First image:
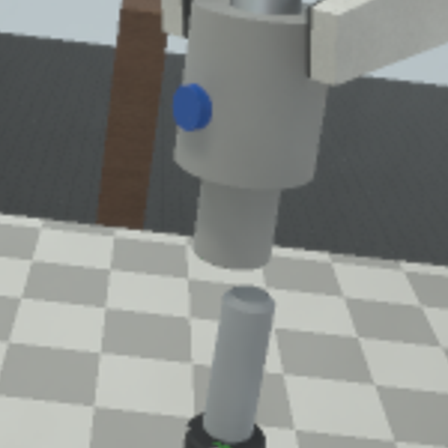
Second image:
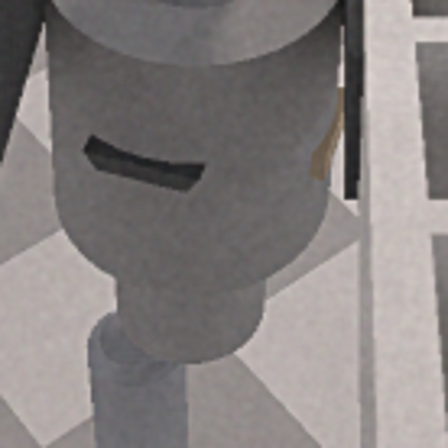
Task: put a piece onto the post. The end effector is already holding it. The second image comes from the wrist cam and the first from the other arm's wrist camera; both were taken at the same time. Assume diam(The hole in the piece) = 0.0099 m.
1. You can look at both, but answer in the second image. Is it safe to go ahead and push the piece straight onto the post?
No. Move the piece 5.4 mm left and 0.8 mm away from the camera. Then guide it straight on.
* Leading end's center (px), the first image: [231, 253]
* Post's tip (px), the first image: [250, 294]
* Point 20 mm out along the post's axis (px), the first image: [268, 191]
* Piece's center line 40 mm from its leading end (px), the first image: [261, 37]
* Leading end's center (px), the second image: [190, 302]
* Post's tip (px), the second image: [135, 336]
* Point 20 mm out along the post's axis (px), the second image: [127, 200]
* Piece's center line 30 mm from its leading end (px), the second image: [193, 83]
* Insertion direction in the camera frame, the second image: [-0.02, 0.80, 0.60]
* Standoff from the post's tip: 5.7 mm
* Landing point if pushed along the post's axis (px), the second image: [192, 339]
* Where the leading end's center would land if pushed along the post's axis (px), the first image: [226, 282]
